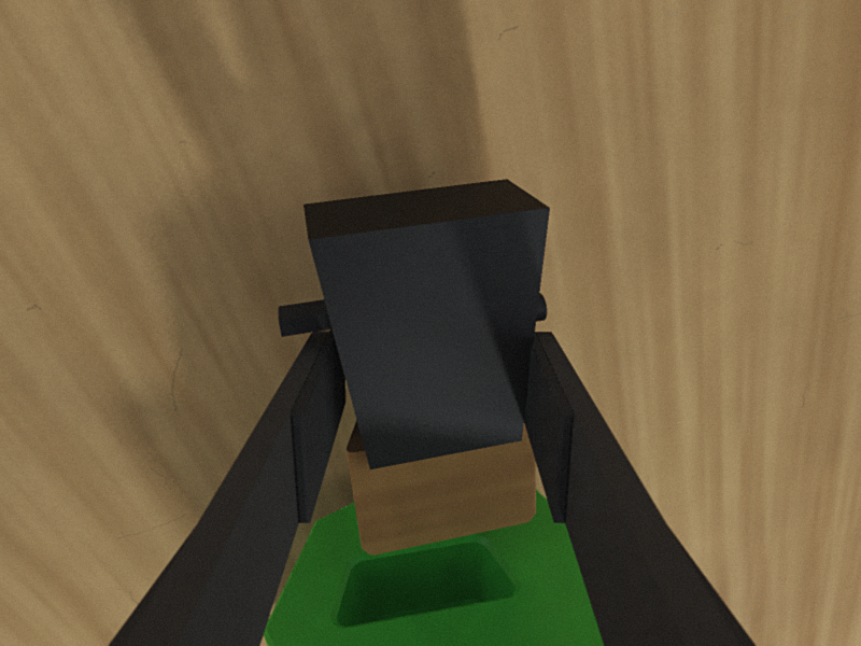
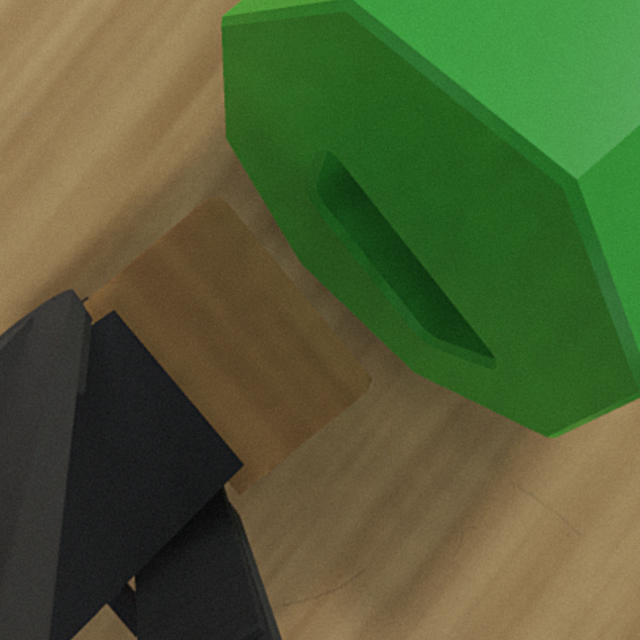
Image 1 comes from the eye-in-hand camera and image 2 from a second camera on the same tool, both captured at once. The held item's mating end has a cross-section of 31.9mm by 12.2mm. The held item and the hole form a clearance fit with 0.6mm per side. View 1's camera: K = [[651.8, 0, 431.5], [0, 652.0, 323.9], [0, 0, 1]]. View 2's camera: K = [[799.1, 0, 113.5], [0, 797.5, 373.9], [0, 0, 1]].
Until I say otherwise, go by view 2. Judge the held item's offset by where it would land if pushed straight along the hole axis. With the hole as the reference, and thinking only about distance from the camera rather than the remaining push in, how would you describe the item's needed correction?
Closer to the camera
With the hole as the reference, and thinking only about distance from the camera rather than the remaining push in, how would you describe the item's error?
Further from the camera than the target
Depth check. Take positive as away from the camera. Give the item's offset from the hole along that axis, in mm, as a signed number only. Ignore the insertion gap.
+2.7
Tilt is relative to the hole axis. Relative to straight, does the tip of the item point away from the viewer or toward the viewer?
toward
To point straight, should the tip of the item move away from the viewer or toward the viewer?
away
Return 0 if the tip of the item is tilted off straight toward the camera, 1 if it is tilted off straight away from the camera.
0
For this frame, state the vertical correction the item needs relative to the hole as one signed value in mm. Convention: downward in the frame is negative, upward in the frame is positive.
-6.0 mm
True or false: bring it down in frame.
True
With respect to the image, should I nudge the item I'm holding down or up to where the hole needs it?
down
